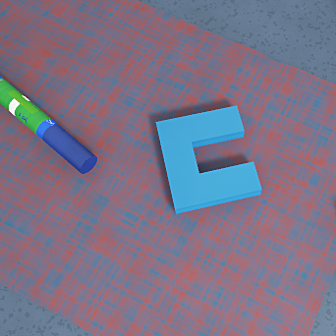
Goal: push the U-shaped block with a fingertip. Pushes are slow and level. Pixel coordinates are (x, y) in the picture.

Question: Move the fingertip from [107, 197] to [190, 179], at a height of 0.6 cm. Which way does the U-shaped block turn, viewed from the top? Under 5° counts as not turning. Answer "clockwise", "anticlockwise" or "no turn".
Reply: anticlockwise
